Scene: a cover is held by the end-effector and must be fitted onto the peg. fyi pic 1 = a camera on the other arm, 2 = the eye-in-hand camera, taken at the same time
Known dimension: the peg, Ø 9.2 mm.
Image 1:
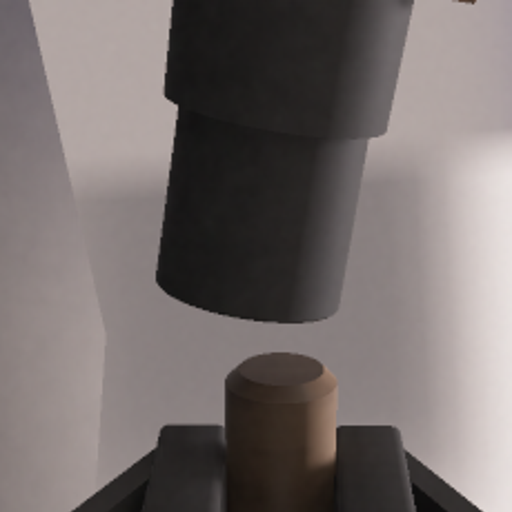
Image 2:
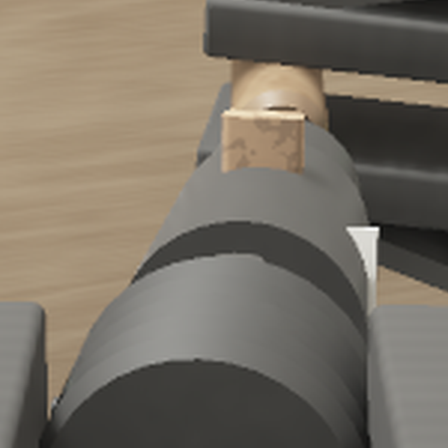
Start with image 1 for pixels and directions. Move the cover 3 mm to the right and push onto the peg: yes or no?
No. Swing the cover's back end 8.5° to the left and 5.4° toward the viewer, pivoting on its leading end. Then make that move, and guide it straight on.
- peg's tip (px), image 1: x=281, y=368
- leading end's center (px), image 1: x=247, y=295
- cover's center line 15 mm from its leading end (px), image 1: x=276, y=106
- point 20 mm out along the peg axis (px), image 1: x=284, y=125
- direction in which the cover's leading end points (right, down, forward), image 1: [-0.17, 0.90, 0.41]
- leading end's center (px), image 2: x=281, y=194
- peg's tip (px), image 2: x=280, y=140
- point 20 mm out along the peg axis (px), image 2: x=285, y=225
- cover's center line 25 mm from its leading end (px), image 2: x=262, y=266
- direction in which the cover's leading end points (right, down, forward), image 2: [0.04, -0.38, 0.92]
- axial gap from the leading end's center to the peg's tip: 6 mm
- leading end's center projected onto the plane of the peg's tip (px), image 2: x=279, y=168
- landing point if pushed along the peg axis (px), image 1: x=247, y=368
